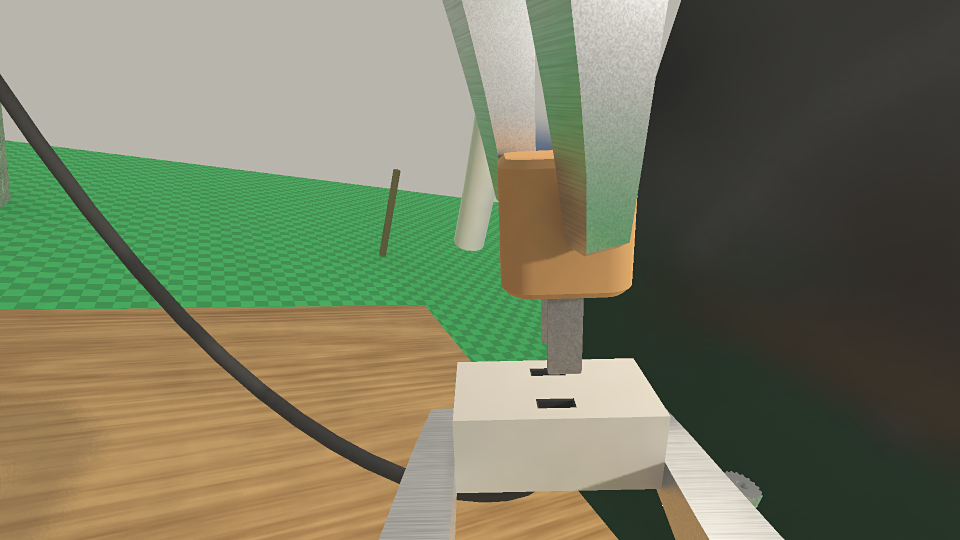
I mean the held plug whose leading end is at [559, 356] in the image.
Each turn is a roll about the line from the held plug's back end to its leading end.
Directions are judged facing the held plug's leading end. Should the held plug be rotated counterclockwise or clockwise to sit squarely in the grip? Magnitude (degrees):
clockwise, 19 degrees

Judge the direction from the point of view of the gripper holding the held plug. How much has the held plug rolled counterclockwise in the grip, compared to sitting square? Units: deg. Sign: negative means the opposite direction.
-19
